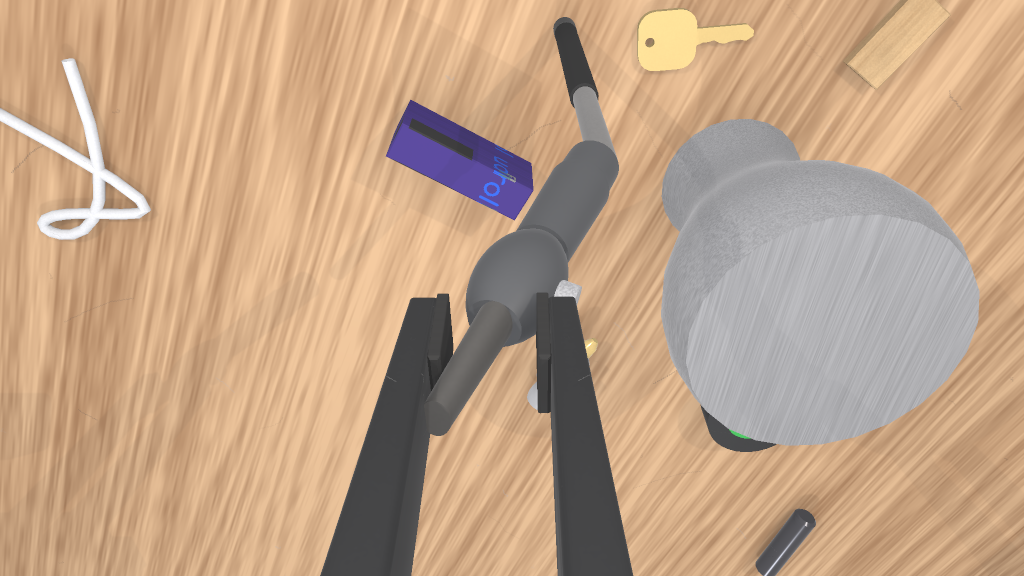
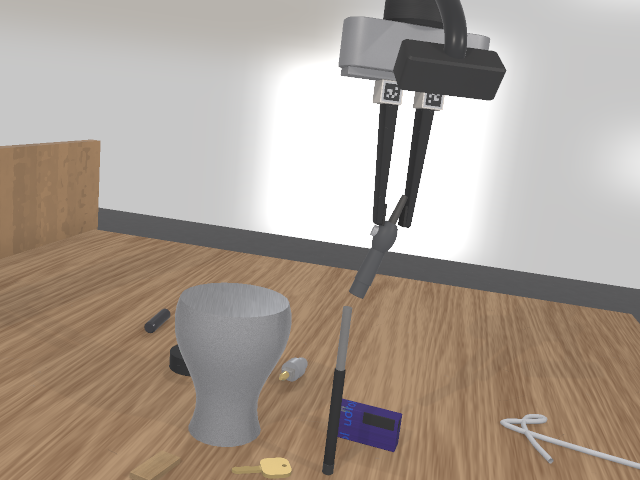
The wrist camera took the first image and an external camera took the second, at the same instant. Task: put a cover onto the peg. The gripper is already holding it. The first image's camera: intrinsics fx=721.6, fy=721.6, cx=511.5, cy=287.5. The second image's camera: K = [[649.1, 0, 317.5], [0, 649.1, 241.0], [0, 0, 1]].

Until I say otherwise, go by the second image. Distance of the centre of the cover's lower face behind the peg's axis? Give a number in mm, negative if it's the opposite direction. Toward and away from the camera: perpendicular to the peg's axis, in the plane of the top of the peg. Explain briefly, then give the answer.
The second image: leading end at (355, 295), peg at (347, 307)
The first image: leading end at (592, 165), peg at (603, 163)
Let g be the gap along the axis, d the offset away from the second image's camera, and s the offset to the right in the second image
s ≈ 5.2 mm
In the second image it looks 10.4 mm out along the axis: 0.95 g + 0.31 d = 10.4
In the first image it looks -0.3 mm out along the axis: 0.41 g + 0.76 d - 0.51 s = -0.3
Solving: g = 12.1 mm, d = -3.4 mm
Answer: -3.4
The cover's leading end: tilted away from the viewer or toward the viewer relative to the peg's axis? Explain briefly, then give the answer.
If it were straight, the cover would be seen about 73° from end-on
It's seen about 84° from end-on
Its back end leans 84 - 73 = 11° away from the viewer, so its leading end points toward the viewer
Answer: toward
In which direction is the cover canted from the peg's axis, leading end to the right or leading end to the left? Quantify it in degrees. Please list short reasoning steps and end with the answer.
Leading end at (355, 295)
50 mm back along its center line: (384, 238)
If it were straight, that would be at (363, 233)
The difference has a component of 21.3 px to the right
At about 1.29 px/mm, that's 21.3 / 1.29 = 16.5 mm
Its back end leans asin(16.5 / 50) = 19° that way, so its leading end points to the left
Answer: left, 19°
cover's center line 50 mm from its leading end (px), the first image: (520, 281)
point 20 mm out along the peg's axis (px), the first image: (613, 196)
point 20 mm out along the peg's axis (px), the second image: (350, 283)
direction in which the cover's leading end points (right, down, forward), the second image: [-0.44, 0.90, 0.06]
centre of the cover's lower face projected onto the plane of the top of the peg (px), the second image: (354, 309)
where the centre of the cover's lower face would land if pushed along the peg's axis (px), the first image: (588, 146)
